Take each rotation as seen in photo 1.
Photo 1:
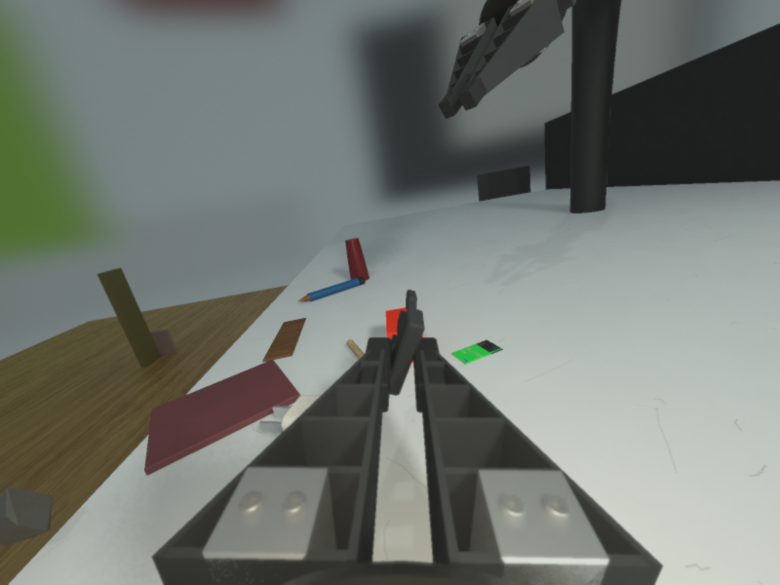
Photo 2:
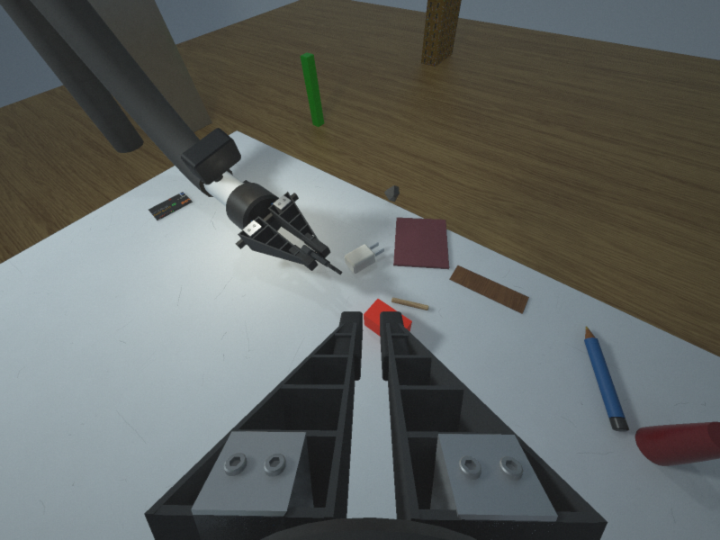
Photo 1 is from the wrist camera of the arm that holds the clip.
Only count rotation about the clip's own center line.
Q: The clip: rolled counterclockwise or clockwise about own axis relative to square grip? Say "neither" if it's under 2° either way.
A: clockwise

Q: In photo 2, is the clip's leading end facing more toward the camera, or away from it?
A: toward

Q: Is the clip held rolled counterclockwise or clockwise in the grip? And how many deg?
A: clockwise, 16°
